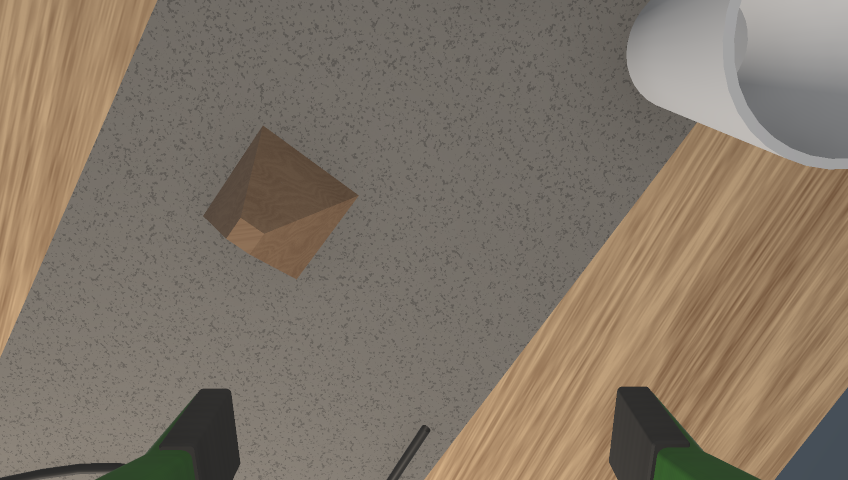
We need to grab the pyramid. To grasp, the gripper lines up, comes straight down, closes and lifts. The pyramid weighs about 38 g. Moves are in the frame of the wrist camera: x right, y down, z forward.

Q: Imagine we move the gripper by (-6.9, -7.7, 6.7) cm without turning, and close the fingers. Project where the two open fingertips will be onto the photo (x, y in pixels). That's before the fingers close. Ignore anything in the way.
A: (127, 182) and (384, 181)

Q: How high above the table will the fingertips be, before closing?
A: 3.4 cm

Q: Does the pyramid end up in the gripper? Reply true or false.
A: false
